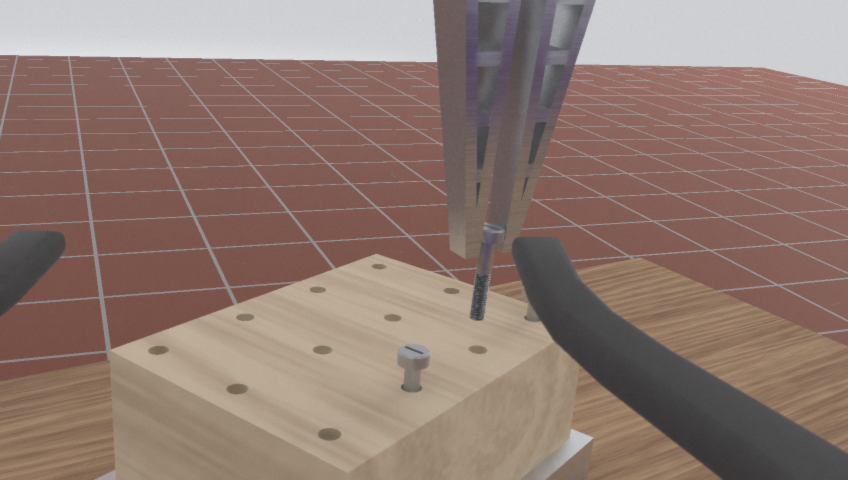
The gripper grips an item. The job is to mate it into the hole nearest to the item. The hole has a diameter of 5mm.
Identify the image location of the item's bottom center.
(476, 318)
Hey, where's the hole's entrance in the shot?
(477, 349)
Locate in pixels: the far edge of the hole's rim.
(478, 345)
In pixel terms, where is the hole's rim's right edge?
(487, 350)
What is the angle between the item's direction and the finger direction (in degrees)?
5
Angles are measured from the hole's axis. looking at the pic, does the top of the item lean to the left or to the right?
right
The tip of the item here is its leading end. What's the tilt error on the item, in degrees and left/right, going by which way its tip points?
3° left
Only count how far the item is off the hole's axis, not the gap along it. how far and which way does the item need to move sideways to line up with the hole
1.1 mm right
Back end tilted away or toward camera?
away
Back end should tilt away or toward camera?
toward
